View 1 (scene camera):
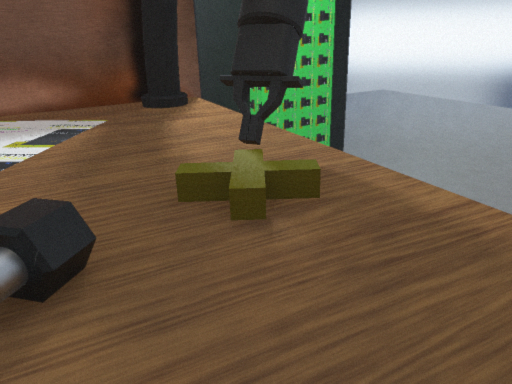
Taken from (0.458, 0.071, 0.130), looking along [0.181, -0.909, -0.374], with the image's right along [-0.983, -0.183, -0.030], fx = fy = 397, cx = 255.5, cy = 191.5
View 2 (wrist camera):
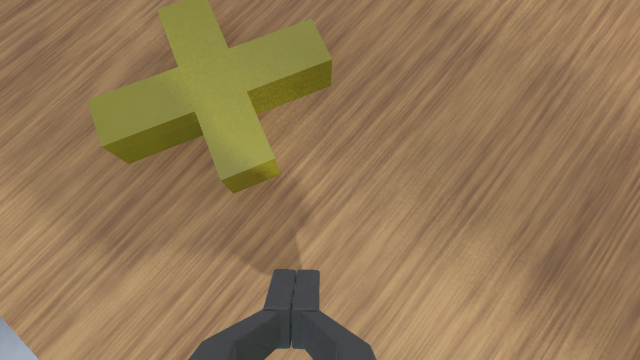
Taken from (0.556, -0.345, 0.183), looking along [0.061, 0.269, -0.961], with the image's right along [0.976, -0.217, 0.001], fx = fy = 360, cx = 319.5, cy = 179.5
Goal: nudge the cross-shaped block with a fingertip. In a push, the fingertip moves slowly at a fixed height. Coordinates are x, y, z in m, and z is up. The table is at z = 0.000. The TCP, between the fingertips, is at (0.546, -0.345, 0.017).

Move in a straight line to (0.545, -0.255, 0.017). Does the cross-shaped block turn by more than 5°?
Yes.

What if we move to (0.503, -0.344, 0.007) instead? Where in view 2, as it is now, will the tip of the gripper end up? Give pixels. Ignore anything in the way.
(206, 305)
